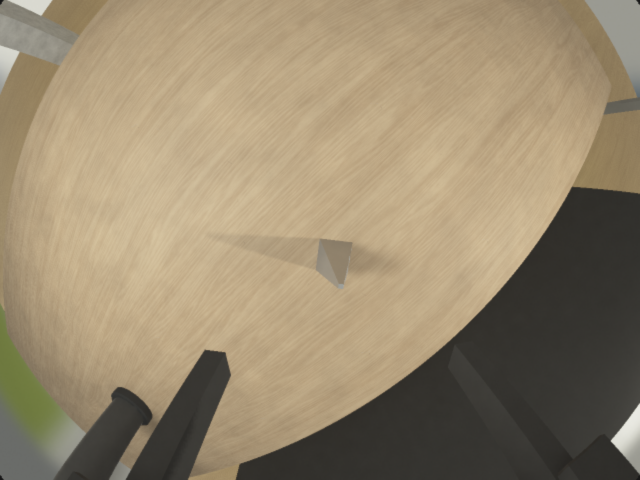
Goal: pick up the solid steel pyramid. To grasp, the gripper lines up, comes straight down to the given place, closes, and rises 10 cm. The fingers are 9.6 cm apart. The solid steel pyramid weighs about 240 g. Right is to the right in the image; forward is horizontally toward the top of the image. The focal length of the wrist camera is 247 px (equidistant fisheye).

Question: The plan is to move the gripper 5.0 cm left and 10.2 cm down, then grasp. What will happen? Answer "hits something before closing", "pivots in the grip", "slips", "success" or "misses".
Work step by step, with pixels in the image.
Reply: Open fingertips: (212, 278) and (328, 279)
Their height above the table: 5.4 cm
Way in: a finger hits the solid steel pyramid at (341, 288).
Answer: hits something before closing

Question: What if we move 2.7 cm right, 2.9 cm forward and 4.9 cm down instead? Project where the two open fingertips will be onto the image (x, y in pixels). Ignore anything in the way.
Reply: (298, 264) and (458, 260)

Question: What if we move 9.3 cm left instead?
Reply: (89, 330) and (235, 361)
